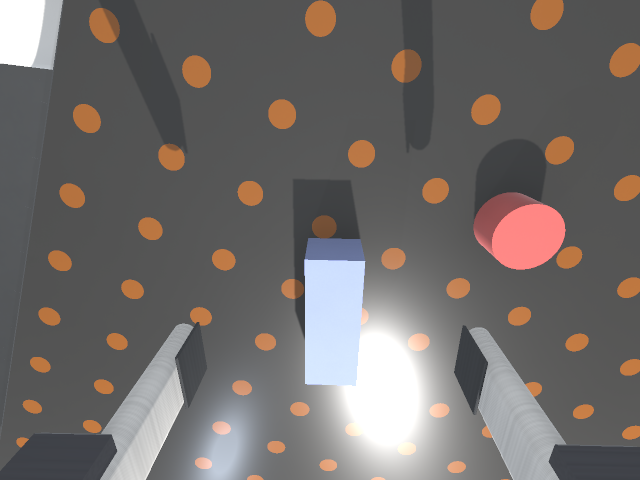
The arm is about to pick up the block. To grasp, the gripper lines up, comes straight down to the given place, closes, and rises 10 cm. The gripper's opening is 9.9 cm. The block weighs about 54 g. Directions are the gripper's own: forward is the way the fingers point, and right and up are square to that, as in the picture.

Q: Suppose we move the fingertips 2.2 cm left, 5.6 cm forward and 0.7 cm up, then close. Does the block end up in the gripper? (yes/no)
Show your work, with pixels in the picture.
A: Open fingertips: (198, 266) and (382, 267)
Their height above the table: 0.8 cm
Way in: clear.
The fingers overlap it by 1.9 cm from their tips.
Width at the pads: 3.3 cm
Once gripped, the pads press on it head-on.
Weight: about 54 g
Center of mass: (332, 312), 2.5 cm horizontally from the middle of where it's gripped
The pads can hold that.
Answer: yes
